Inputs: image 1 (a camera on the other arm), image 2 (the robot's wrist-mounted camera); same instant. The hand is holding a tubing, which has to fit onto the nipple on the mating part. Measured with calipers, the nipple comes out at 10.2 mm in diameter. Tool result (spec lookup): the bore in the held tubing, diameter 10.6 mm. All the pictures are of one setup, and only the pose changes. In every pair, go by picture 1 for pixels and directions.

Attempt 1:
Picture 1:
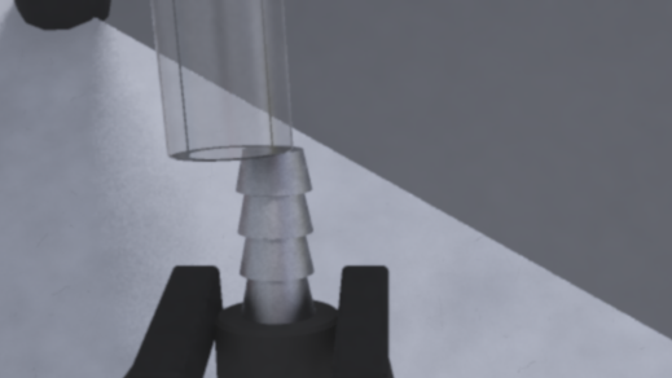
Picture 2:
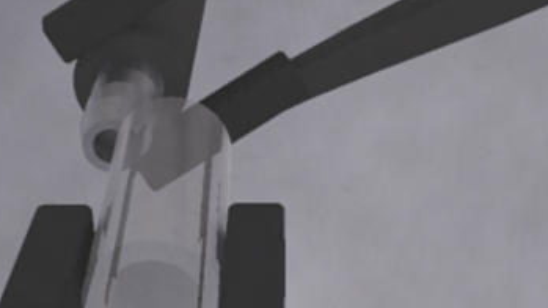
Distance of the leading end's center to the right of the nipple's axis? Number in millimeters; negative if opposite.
-5.4

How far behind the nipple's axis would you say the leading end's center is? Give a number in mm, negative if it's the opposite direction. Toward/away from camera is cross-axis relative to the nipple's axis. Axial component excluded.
-6.6
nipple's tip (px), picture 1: (272, 149)
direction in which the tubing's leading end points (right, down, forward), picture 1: [0.04, 0.96, 0.29]

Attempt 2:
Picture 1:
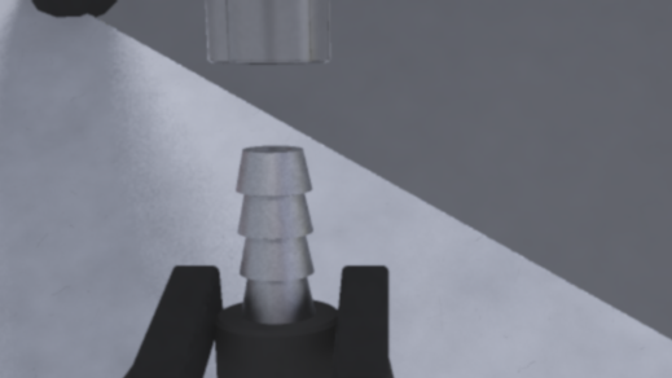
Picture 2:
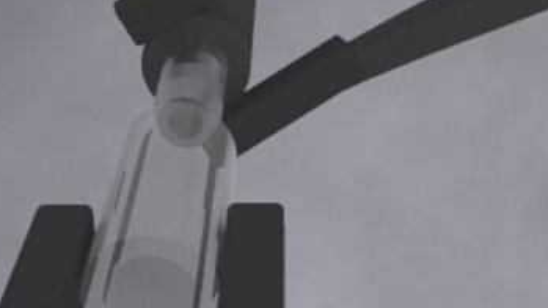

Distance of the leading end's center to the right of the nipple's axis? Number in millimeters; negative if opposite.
0.0

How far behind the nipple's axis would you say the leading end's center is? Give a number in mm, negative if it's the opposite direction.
0.0
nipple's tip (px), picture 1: (272, 149)
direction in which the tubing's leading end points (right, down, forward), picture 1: [0.00, 0.96, 0.28]

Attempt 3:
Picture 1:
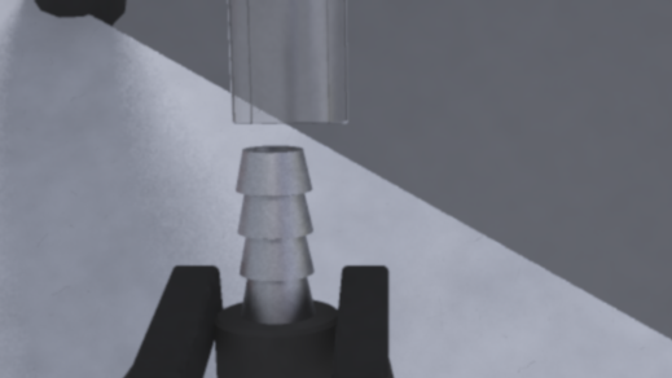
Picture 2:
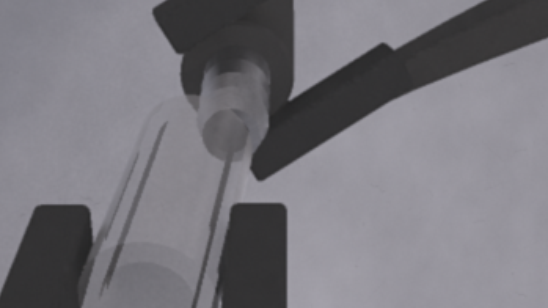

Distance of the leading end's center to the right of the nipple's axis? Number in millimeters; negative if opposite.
+2.4

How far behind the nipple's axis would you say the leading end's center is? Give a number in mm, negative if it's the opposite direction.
+4.1
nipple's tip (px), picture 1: (272, 149)
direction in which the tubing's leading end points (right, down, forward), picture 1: [0.01, 0.98, 0.20]

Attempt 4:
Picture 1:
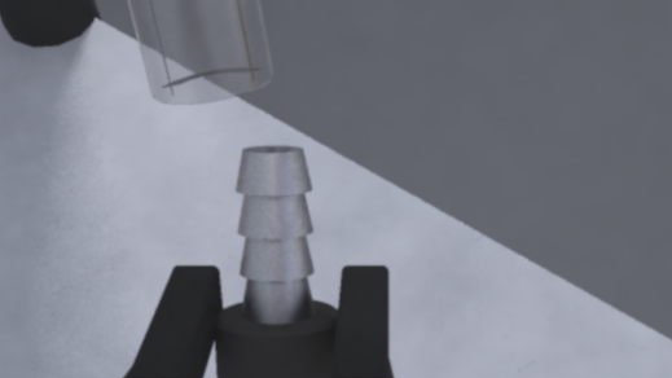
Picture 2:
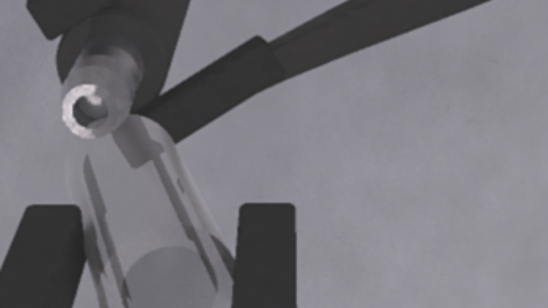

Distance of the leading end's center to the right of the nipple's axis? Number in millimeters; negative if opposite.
-7.3

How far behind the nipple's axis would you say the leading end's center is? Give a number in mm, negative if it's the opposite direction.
-1.0
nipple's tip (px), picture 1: (272, 149)
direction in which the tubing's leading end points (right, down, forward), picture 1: [0.13, 0.86, 0.49]

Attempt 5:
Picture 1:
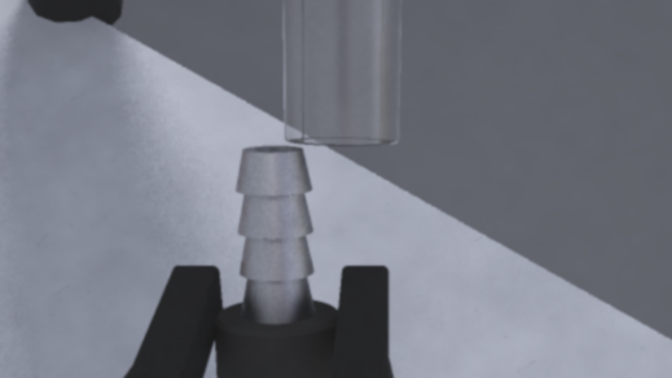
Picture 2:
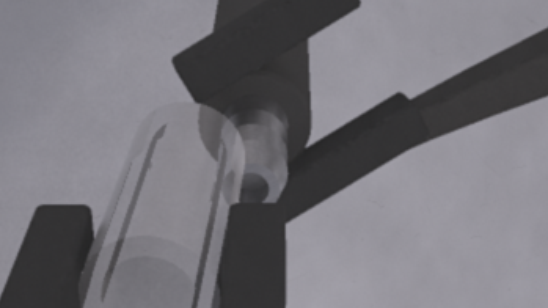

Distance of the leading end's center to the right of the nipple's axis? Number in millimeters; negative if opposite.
+9.2

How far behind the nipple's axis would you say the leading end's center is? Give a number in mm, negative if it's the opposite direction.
+4.1
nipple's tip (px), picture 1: (272, 149)
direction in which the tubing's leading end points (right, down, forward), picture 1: [-0.02, 0.97, 0.25]

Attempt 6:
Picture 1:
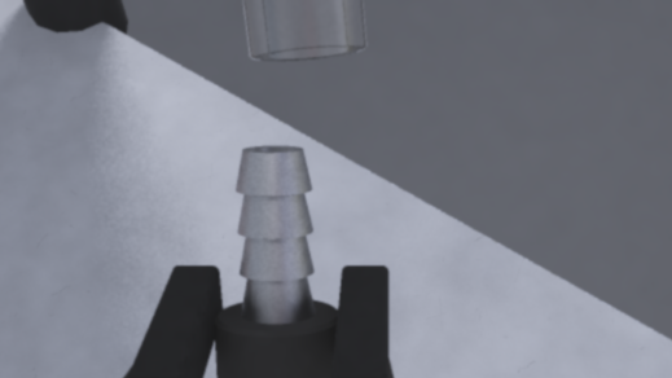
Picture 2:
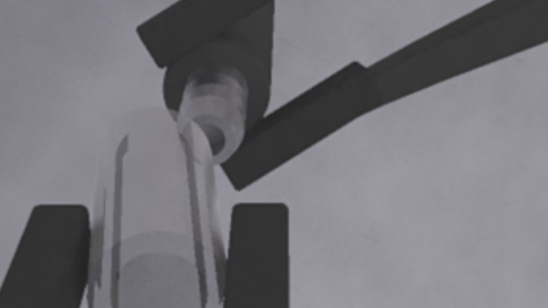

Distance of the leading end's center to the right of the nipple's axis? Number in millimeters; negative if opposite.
+5.1

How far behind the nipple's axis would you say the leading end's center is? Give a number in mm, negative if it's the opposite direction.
+4.4
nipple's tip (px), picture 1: (272, 149)
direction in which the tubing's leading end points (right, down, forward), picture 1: [0.08, 0.93, 0.36]
